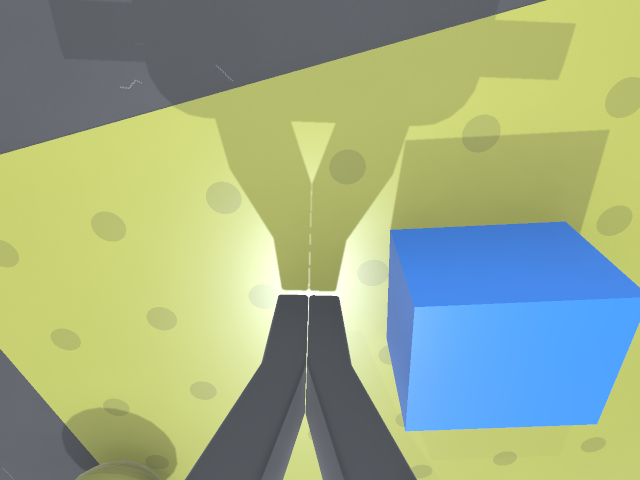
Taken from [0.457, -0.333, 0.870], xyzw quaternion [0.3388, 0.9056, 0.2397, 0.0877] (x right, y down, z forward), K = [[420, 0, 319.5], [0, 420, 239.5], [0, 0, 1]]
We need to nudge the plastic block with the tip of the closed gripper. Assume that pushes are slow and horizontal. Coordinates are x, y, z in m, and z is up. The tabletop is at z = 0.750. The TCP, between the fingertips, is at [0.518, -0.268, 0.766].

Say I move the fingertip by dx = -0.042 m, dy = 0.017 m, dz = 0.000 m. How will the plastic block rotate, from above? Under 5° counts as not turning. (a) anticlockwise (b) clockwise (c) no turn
b
